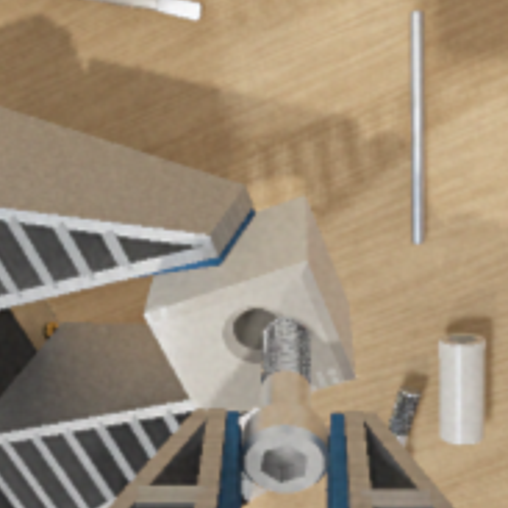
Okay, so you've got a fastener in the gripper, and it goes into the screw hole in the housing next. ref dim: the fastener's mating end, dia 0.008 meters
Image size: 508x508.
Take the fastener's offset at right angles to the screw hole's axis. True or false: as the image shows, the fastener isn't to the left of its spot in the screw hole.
True
